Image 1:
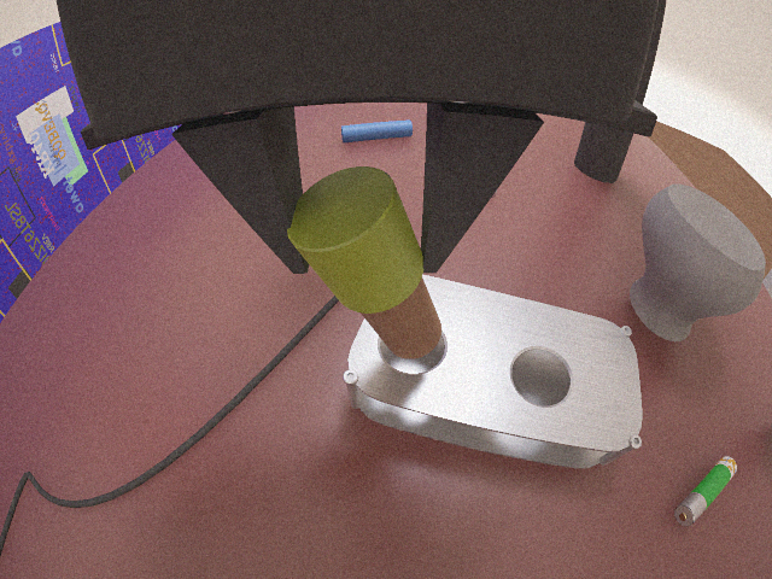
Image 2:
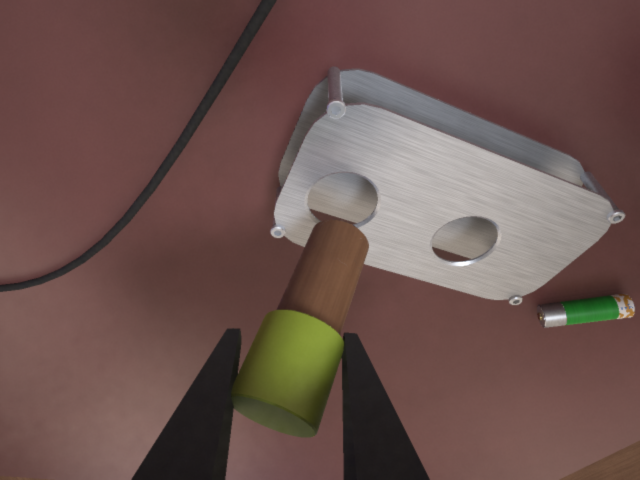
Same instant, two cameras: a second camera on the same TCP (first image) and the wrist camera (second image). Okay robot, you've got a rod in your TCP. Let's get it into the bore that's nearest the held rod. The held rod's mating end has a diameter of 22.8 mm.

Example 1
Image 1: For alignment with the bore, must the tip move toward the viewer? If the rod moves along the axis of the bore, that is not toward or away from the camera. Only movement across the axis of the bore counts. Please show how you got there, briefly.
Image 1: tip at (414, 333), bore at (412, 343)
Image 2: tip at (341, 236), bore at (342, 202)
Let g be the gap along the axis, d the offset away from image 1's camera, and s the offset to the right in image 1
s ≈ 0.2 mm
In image 1 it looks 3.9 mm out along the axis: 0.55 g + 0.84 d = 3.9
In image 2 it looks 12.9 mm out along the axis: 0.64 g - 0.73 d + 0.22 s = 12.9
Solving: g = 14.5 mm, d = -4.9 mm
Answer: No
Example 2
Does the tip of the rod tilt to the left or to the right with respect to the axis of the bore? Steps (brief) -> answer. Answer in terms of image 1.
Tip at (414, 333)
50 mm back along its center line: (369, 256)
If it were straight, that would be at (424, 233)
The difference has a component of 51.6 px to the left
At about 3.56 px/mm, that's 51.6 / 3.56 = 14.5 mm
Its tail end leans asin(14.5 / 50) = 17° that way, so its tip points to the right
Answer: Right
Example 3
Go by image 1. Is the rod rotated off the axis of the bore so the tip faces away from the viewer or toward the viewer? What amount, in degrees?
Away, 11°
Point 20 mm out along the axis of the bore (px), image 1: (415, 315)
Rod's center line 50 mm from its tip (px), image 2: (296, 352)
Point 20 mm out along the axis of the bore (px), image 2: (344, 237)
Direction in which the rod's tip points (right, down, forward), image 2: [0.32, -0.74, 0.59]
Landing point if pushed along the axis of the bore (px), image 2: (340, 211)
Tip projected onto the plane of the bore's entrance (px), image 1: (412, 353)
